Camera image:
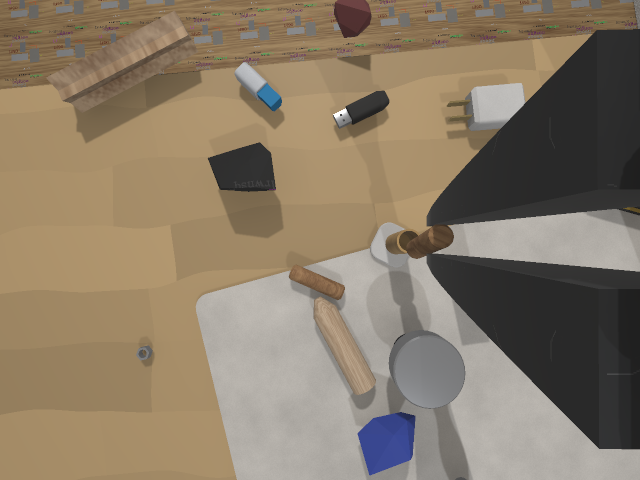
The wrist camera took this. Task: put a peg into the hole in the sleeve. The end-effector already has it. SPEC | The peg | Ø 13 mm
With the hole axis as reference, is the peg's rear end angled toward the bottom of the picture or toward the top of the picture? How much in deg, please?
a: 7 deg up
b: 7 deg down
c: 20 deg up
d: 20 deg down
a
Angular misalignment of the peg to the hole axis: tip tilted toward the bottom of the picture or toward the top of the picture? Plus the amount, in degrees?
down, 7 deg
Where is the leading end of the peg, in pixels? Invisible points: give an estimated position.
(415, 249)
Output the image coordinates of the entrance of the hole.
(409, 241)
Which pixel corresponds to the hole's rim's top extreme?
(407, 230)
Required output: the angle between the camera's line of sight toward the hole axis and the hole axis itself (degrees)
17 deg
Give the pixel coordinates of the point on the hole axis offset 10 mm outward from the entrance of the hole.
(413, 240)
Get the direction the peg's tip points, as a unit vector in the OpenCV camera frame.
[0.02, 0.19, 0.98]
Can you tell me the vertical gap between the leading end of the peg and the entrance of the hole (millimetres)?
4.3 mm
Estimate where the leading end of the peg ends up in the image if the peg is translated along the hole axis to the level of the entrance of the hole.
(413, 249)
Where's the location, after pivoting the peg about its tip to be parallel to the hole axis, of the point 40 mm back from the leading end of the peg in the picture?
(438, 247)
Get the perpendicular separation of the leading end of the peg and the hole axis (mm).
6.6 mm
